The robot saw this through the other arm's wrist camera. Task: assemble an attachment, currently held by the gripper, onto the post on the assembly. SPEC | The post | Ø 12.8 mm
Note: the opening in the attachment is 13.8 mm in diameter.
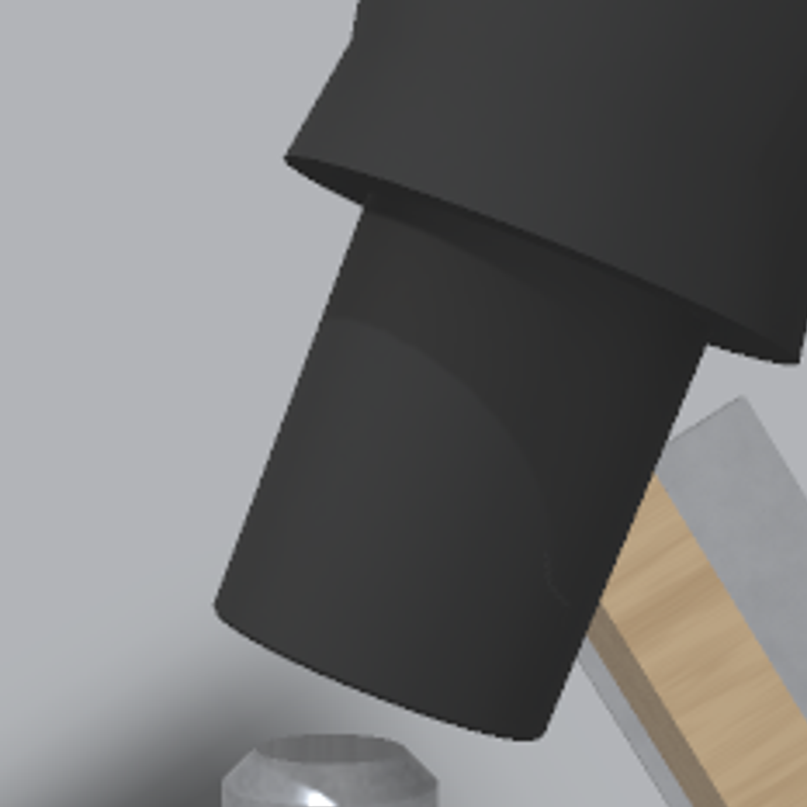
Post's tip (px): (330, 748)
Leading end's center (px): (377, 673)
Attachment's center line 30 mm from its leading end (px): (577, 169)
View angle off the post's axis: 78.5°
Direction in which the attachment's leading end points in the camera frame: [-0.36, 0.91, 0.20]
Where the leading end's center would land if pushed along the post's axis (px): (377, 748)
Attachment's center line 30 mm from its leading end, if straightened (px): (380, 129)
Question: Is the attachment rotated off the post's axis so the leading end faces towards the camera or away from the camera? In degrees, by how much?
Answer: Towards, 1.4°
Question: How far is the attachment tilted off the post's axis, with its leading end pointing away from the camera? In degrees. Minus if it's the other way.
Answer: -1.4
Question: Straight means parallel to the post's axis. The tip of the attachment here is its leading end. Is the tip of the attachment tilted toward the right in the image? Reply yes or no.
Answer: no
